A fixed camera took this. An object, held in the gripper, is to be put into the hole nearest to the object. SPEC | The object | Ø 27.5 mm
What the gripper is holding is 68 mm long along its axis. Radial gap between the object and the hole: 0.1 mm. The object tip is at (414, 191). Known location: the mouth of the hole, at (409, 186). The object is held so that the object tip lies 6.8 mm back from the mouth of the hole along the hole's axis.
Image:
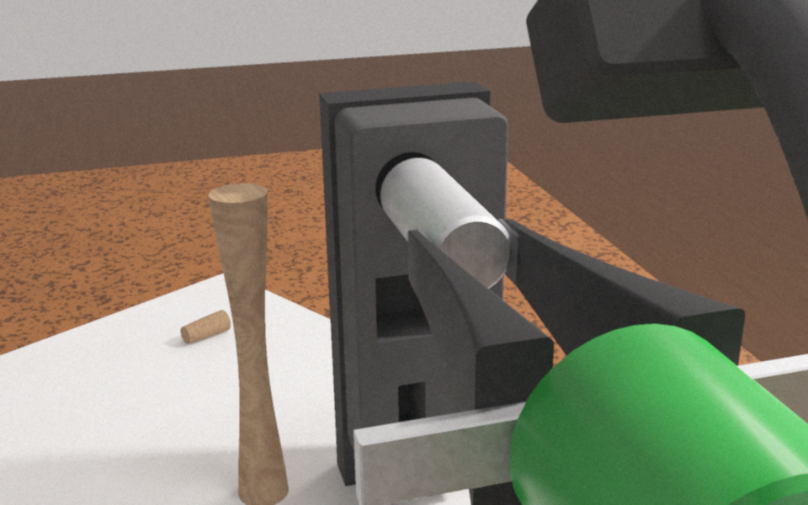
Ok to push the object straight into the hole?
Yes. It's lined up and straight, so push it straight in.
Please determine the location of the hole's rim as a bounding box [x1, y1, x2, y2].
[375, 152, 442, 219]
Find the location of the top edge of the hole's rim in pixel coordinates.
(409, 152)
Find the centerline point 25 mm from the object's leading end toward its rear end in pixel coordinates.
(433, 213)
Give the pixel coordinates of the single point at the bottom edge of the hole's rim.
(409, 219)
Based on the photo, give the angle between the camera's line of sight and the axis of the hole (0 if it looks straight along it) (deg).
24
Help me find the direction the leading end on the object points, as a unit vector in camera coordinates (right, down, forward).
[-0.27, -0.37, 0.89]
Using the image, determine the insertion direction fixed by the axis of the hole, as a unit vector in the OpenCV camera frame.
[-0.27, -0.37, 0.89]
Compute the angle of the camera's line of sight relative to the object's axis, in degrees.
25
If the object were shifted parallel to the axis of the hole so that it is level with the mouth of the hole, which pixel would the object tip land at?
(409, 186)
